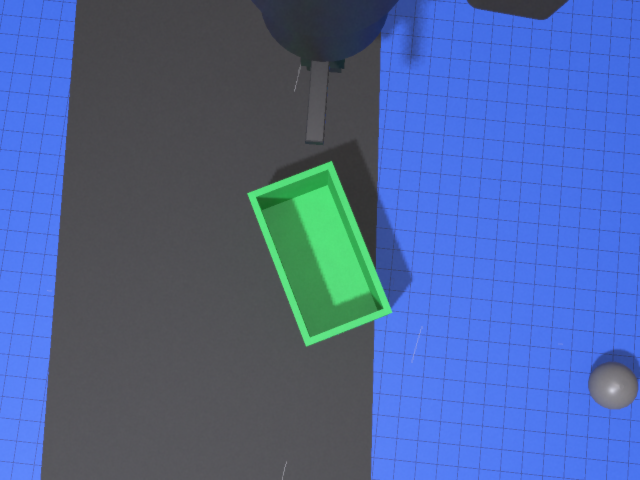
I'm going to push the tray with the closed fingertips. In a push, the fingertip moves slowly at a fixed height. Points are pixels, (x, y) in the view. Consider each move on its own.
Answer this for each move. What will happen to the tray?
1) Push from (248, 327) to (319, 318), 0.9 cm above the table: It slides, and turns counterclockwise by about 25° (seen from above).
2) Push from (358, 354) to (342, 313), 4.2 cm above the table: It slides along with almost no turn.
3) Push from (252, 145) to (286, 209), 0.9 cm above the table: It slides along with almost no turn.
